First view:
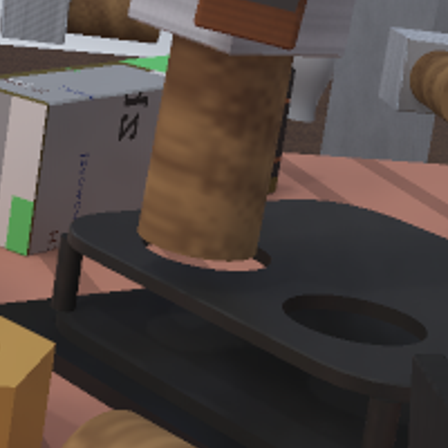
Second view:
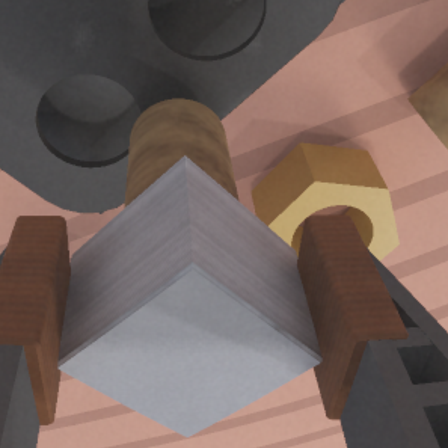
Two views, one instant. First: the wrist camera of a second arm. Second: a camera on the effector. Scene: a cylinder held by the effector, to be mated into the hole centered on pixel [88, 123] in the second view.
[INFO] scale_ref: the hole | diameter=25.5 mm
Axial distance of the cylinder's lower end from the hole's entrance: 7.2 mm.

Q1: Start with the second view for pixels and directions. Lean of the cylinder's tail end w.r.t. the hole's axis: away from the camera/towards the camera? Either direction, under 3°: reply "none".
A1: none
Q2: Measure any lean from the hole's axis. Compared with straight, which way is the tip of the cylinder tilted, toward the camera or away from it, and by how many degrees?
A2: Away from the camera, 2°
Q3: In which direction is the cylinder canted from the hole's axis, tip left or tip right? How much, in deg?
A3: 0°
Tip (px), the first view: (196, 241)
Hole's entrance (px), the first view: (206, 249)
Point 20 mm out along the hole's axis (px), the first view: (221, 150)
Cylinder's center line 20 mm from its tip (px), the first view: (216, 135)
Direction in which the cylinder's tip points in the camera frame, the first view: [-0.16, 0.97, 0.18]
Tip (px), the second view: (178, 142)
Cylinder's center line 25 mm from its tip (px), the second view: (181, 206)
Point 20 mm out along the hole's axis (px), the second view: (79, 170)
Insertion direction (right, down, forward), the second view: [0.01, -0.60, 0.80]
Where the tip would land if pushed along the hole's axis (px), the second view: (177, 126)
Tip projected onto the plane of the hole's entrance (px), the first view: (190, 278)
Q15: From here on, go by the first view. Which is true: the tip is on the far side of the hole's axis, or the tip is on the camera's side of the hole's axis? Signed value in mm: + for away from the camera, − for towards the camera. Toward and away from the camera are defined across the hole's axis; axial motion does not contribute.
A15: -20.9
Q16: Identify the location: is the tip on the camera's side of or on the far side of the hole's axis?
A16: Camera's side
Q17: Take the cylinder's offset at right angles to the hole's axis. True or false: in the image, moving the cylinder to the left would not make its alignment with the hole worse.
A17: False
